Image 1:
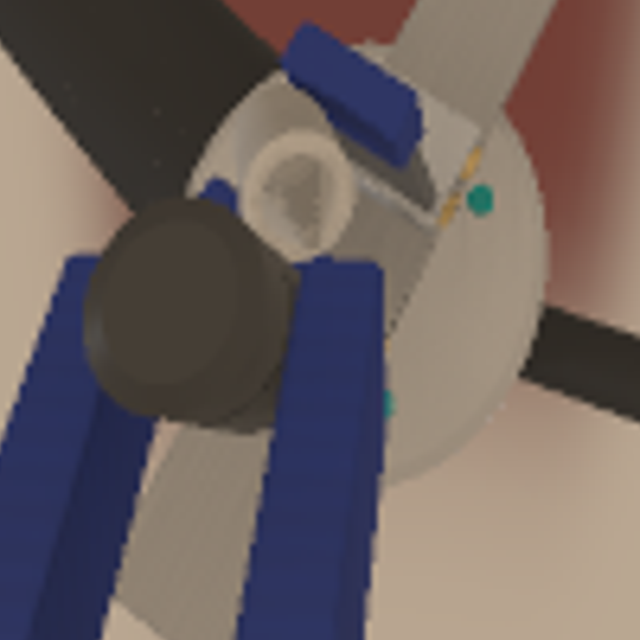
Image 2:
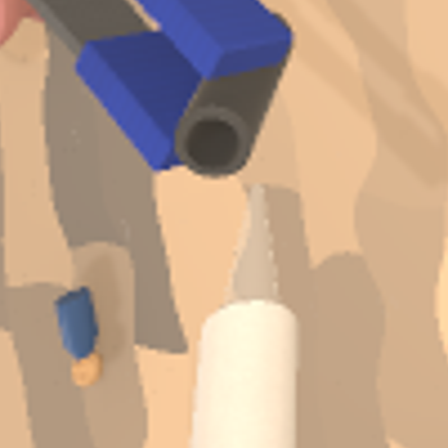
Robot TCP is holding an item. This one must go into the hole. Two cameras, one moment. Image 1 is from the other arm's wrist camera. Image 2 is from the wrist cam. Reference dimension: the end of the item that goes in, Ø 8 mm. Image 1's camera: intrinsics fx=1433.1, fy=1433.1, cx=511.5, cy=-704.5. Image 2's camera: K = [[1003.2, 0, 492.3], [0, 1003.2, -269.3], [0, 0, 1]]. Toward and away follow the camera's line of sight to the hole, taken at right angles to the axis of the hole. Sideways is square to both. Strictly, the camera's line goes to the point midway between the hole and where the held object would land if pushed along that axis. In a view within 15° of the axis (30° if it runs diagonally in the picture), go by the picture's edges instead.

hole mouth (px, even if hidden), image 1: [253, 342]
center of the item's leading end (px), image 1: [312, 239]
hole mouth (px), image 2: [212, 143]
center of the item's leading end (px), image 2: [257, 187]
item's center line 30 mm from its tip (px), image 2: [245, 405]
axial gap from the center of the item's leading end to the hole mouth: 0.009 m
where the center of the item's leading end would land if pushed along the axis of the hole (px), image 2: [270, 152]
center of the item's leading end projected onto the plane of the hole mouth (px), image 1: [300, 226]
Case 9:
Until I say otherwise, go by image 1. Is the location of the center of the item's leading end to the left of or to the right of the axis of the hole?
right
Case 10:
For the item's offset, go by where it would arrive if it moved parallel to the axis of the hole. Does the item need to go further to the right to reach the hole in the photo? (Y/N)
N
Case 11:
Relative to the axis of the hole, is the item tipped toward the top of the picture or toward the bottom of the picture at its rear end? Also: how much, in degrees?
up, 17°
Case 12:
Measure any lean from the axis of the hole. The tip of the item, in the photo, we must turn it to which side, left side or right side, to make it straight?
left
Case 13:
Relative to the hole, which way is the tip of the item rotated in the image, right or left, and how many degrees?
Right, 12 degrees
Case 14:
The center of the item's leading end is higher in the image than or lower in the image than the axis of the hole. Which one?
higher
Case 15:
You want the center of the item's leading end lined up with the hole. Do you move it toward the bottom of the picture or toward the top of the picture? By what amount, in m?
down, 0.008 m
